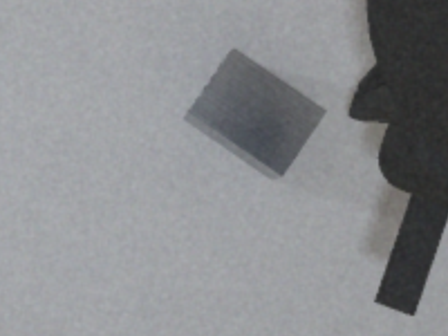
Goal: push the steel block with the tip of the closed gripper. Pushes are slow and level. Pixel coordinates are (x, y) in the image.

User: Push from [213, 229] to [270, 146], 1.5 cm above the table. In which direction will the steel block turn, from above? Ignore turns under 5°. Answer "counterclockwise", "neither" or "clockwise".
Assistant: counterclockwise
